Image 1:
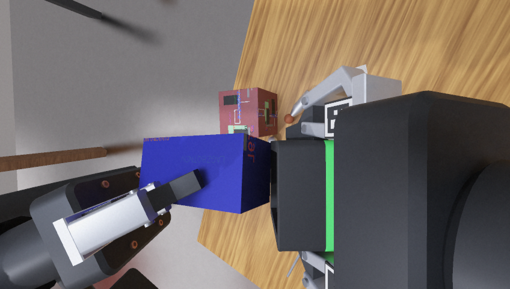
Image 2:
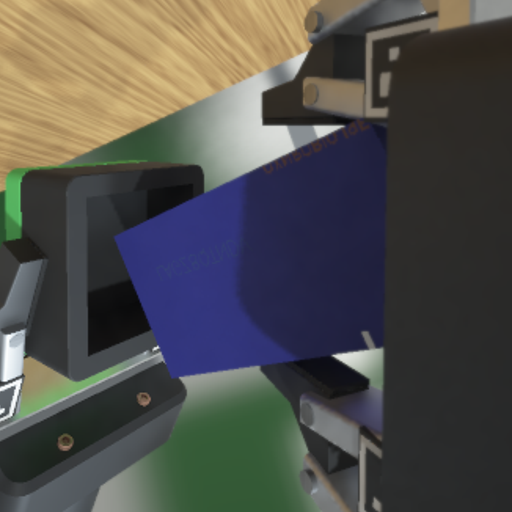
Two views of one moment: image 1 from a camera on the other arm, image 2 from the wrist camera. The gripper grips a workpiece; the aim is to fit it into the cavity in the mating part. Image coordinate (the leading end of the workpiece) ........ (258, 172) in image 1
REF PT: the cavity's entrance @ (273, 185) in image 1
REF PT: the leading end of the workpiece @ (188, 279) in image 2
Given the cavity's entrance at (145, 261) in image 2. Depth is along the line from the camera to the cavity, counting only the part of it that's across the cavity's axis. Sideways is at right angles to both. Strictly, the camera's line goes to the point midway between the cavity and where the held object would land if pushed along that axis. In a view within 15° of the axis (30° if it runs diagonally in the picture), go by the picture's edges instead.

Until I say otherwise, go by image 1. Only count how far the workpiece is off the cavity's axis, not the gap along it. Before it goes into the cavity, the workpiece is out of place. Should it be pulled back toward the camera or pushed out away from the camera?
Pushed out
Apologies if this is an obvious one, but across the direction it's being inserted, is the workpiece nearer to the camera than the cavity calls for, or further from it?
nearer
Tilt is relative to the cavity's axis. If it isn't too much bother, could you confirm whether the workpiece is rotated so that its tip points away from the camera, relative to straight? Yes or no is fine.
No
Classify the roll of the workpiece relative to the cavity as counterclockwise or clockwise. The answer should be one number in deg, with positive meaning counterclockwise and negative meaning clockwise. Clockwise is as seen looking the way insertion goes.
8
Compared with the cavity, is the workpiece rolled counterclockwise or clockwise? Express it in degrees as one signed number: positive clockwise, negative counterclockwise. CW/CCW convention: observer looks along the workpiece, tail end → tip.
-8
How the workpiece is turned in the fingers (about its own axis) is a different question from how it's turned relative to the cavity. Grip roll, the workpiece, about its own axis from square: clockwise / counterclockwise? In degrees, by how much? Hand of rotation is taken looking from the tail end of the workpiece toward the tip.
Counterclockwise, 8°
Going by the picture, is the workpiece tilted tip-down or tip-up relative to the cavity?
tip-down
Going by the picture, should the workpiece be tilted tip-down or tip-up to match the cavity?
tip-up
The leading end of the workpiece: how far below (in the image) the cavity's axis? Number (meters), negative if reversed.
-0.0081
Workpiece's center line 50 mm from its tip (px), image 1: (195, 169)
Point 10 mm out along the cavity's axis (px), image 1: (257, 185)
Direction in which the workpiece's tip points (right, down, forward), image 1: [0.91, -0.02, -0.42]
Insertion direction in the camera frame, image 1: [1.00, -0.01, -0.01]
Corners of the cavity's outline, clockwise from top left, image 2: (86, 197), (192, 183), (192, 312), (87, 356)
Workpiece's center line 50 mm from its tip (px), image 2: (323, 234)
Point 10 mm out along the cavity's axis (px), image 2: (169, 267)
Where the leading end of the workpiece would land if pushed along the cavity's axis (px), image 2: (166, 273)
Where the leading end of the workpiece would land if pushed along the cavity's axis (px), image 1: (274, 172)
